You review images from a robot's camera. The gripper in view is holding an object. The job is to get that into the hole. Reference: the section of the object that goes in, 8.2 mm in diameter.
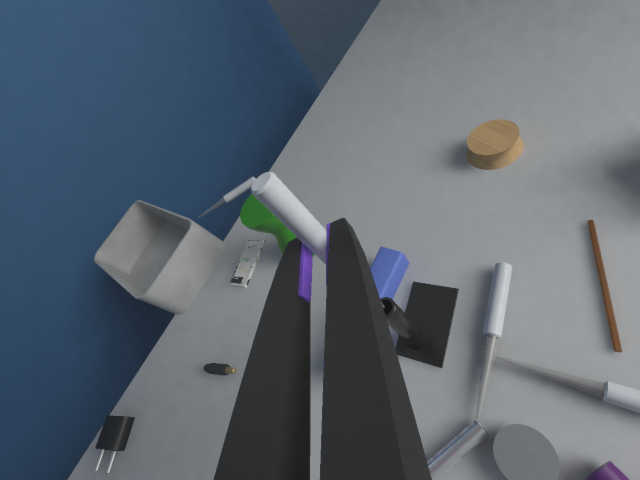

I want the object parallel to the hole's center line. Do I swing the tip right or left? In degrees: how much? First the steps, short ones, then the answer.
Tip at (383, 306)
50 mm back along its center line: (335, 257)
If it were straight, that would be at (343, 267)
The difference has a component of 8.1 px left
At about 2.16 px/mm, that's 8.1 / 2.16 = 3.7 mm
Its rear end leans asin(3.7 / 50) = 4° that way, so its tip points right
So: Left, 4 degrees
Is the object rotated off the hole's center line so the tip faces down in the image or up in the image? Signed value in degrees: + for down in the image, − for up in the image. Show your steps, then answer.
Tip at (383, 306)
50 mm back along its center line: (335, 257)
If it were straight, that would be at (343, 267)
The difference has a component of 12.1 px up in the image
At about 2.02 px/mm, that's 12.1 / 2.02 = 6.0 mm
Its rear end leans asin(6.0 / 50) = 7° that way, so its tip points down in the image
So: 7
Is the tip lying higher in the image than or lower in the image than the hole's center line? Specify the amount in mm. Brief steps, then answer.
Tip at (383, 306), hole at (384, 307)
Gap along the axis ≈ 7.2 mm
Pushed straight in, it lands at (387, 311)
Its miss has a component of 4.5 px down in the image
Scale that way ≈ 1.73 px/mm
Offset = 4.5 / 1.73 = 2.6 mm
So: Lower, 2.6 mm
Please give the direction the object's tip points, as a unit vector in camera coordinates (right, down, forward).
[0.54, 0.56, 0.63]
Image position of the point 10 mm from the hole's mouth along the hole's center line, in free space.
(378, 300)
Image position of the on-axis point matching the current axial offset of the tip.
(380, 302)
